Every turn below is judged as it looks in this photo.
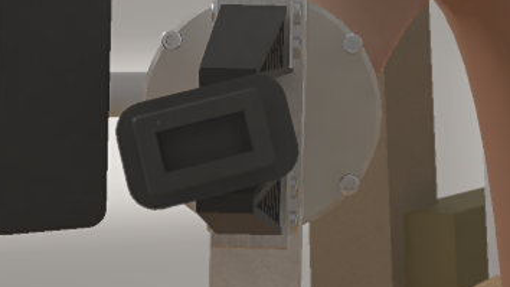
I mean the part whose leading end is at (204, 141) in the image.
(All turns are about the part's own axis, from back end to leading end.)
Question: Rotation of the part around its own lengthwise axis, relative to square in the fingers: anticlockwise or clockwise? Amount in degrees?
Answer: anticlockwise, 15°
